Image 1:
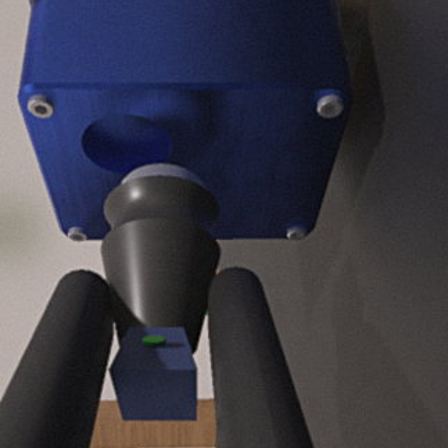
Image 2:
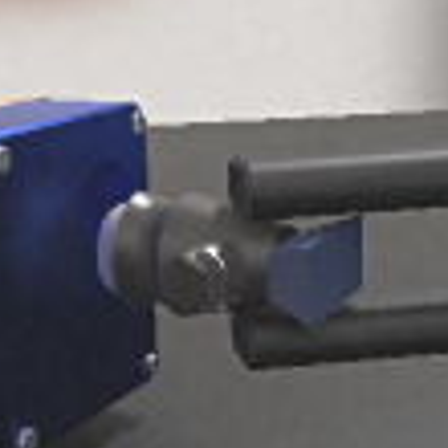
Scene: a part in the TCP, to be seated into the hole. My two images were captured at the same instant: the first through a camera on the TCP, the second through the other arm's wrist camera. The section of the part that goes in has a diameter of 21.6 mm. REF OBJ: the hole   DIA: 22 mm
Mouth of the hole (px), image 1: x=127, y=146
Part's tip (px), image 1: x=163, y=191
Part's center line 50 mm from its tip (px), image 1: x=157, y=379
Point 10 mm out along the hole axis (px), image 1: x=125, y=179
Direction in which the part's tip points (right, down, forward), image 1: [-0.01, -0.87, 0.49]
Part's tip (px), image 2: x=121, y=249
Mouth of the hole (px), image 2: x=107, y=204
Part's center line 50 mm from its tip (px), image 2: x=319, y=267
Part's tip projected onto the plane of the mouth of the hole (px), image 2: x=92, y=246
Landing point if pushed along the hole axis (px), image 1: x=163, y=164

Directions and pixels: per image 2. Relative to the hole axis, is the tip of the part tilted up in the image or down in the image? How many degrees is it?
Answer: Down, 1 degree

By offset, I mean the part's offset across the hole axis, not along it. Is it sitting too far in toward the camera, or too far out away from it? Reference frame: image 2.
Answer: Too far in toward the camera

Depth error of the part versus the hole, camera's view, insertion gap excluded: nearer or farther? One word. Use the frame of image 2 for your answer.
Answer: nearer

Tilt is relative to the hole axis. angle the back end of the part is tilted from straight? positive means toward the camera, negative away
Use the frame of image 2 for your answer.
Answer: -2°

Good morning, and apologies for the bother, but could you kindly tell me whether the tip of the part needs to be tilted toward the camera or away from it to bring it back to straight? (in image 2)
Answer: Away

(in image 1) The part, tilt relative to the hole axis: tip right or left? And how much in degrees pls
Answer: Right, 1 degree
